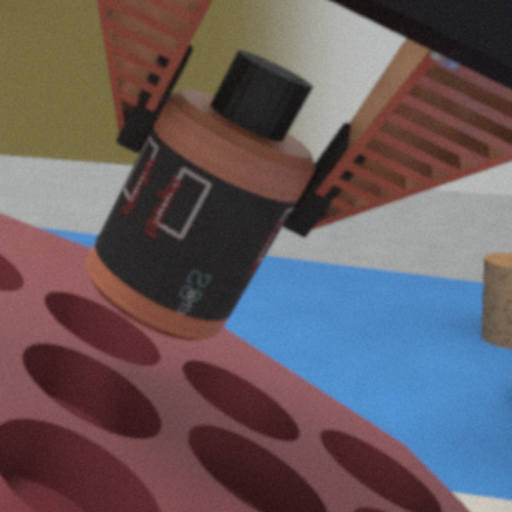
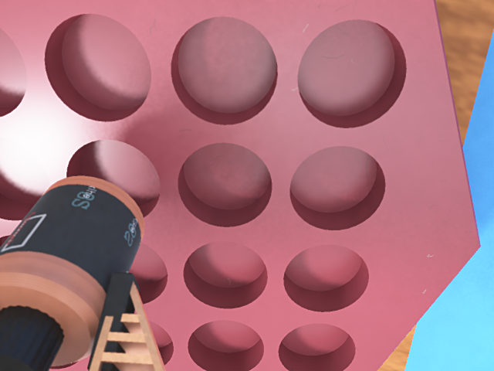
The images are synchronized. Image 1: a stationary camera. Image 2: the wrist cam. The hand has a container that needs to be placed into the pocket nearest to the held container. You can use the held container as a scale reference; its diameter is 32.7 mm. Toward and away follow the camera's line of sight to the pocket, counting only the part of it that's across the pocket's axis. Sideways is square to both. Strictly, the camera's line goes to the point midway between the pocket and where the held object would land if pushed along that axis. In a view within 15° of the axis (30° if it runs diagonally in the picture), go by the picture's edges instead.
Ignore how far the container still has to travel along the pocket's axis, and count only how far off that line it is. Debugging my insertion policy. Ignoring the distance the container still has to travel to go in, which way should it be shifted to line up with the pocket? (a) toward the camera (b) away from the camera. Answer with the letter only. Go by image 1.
a
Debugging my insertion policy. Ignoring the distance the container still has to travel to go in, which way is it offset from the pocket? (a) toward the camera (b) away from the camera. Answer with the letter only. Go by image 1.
b
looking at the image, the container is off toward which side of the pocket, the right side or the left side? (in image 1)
the right side
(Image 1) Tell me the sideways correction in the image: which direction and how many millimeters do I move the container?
Left, 2 mm
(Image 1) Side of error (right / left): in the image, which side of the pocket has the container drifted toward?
Right
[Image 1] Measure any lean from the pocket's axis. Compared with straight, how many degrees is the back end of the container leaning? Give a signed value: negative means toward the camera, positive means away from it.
-7°
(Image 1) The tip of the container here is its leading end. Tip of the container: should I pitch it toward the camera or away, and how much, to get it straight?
Toward, 7°
